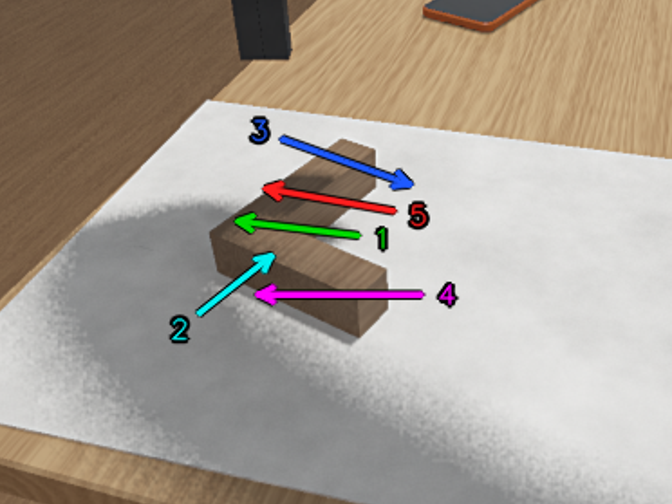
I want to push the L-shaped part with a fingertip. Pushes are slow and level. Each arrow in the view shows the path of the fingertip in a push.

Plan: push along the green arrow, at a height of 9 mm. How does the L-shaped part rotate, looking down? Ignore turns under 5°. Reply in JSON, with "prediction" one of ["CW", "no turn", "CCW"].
{"prediction": "CCW"}
